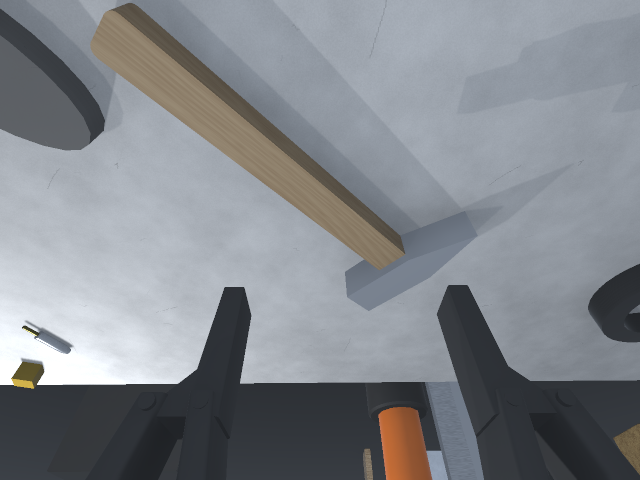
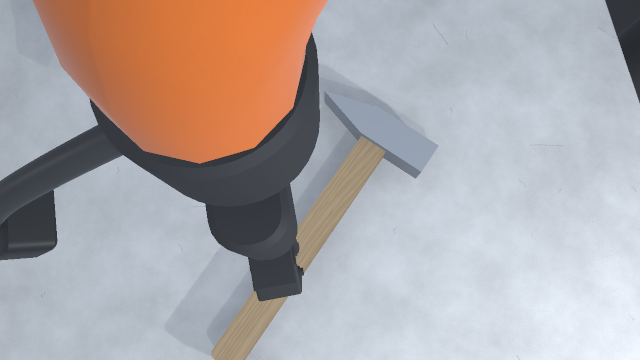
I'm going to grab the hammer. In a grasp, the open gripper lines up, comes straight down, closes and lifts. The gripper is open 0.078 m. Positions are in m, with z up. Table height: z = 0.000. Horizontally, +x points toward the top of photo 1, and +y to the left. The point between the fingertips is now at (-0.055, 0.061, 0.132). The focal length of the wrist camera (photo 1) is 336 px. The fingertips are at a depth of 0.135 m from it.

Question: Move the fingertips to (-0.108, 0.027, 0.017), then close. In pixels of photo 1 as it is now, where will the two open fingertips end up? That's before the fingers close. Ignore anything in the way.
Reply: (325, 222) and (427, 221)

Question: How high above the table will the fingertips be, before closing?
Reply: 0.017 m

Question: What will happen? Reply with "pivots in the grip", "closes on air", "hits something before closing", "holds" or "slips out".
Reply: hits something before closing
